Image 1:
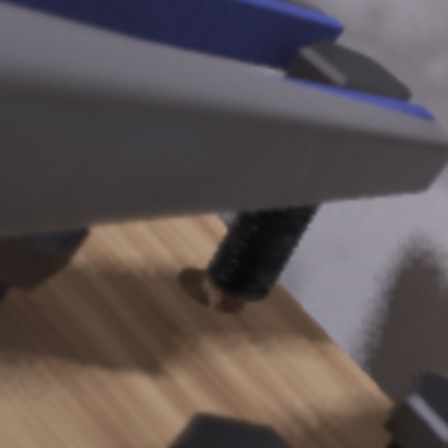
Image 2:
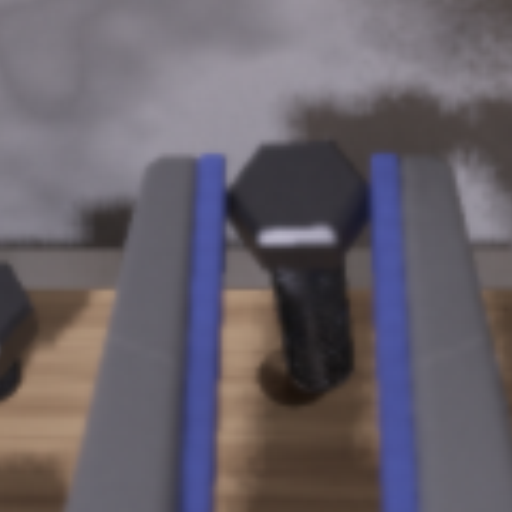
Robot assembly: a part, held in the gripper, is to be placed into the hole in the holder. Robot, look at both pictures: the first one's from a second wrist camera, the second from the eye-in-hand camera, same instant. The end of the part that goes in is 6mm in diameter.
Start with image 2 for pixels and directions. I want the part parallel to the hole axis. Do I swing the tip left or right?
left

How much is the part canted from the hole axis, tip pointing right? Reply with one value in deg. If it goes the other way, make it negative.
5

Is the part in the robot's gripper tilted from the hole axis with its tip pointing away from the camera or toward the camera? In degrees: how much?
away, 4 deg

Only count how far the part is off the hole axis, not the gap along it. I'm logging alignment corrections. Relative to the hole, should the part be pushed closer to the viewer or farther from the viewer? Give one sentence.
It should be pushed farther from the viewer.

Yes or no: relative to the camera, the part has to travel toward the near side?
No
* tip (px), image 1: (236, 283)
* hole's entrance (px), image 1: (212, 290)
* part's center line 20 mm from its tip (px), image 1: (336, 110)
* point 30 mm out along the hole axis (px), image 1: (393, 49)
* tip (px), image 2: (320, 364)
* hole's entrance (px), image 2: (295, 375)
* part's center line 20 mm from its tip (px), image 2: (301, 223)
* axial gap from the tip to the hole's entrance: 2.9 mm
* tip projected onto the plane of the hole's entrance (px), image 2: (320, 384)
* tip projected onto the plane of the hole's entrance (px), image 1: (219, 306)

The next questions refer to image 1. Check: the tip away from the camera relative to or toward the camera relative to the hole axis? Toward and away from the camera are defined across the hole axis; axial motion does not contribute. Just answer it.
toward

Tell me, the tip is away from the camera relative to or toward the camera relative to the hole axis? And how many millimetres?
toward, 2.0 mm

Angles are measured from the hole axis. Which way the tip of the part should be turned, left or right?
It should be turned to the left.

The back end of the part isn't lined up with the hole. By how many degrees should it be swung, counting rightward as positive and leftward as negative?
+6°
